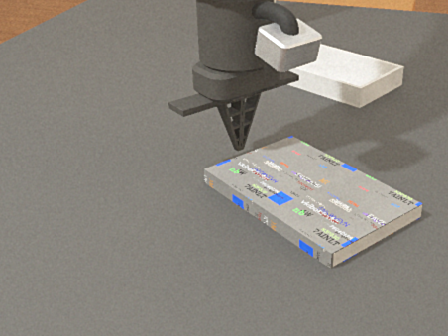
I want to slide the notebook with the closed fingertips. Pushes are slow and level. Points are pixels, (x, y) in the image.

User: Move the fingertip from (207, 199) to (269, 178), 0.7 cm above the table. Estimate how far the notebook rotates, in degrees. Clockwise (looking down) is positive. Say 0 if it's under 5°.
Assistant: 19
